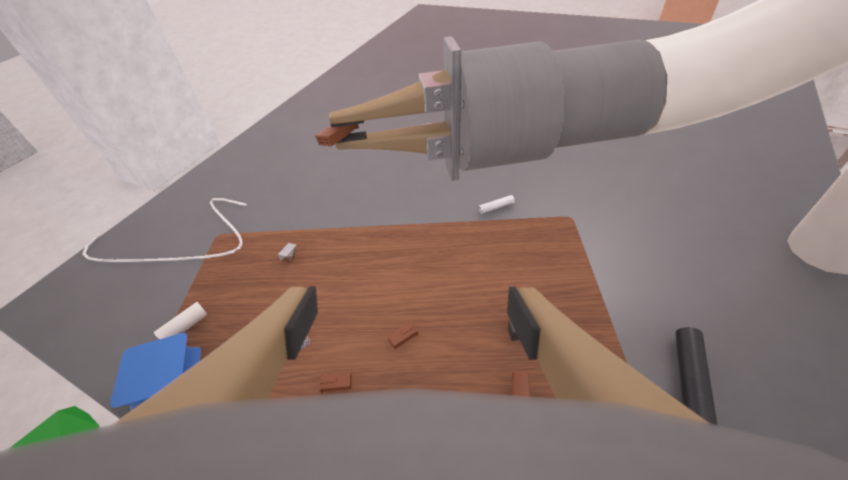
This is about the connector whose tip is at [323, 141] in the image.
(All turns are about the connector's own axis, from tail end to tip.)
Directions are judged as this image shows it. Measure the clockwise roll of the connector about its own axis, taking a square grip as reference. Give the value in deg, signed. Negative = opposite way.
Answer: -12

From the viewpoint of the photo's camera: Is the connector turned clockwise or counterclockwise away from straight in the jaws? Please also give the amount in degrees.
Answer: counterclockwise, 12 degrees

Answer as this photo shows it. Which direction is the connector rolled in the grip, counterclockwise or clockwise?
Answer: counterclockwise
